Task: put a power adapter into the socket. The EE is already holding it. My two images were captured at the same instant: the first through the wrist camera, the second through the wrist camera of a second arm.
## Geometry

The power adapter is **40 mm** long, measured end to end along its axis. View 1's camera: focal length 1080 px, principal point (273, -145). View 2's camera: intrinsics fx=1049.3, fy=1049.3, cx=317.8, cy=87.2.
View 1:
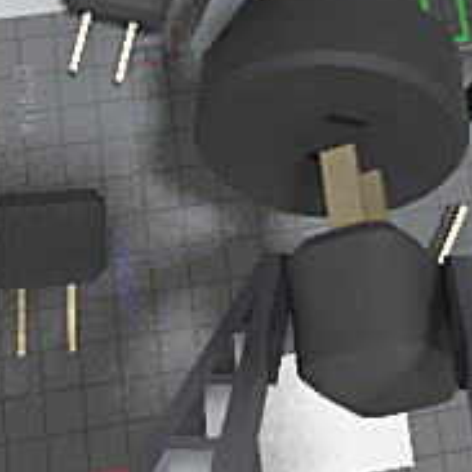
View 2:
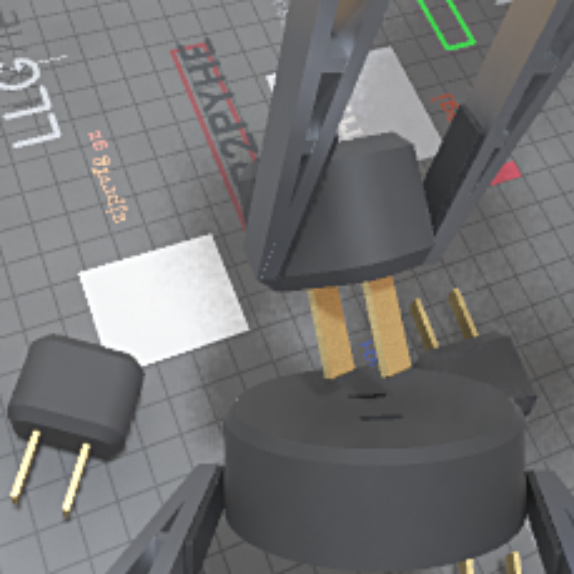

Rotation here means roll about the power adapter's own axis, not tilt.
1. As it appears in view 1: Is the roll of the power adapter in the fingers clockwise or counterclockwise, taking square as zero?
counterclockwise
